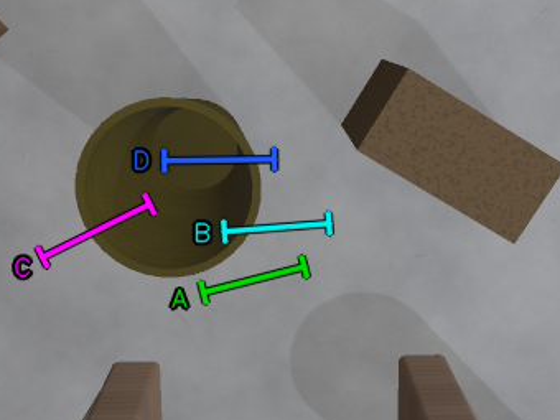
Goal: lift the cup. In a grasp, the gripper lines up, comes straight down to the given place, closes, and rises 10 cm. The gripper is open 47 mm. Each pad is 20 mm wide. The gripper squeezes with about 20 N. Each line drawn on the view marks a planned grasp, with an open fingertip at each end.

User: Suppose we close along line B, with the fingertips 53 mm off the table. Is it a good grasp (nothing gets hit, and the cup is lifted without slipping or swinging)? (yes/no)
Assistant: no
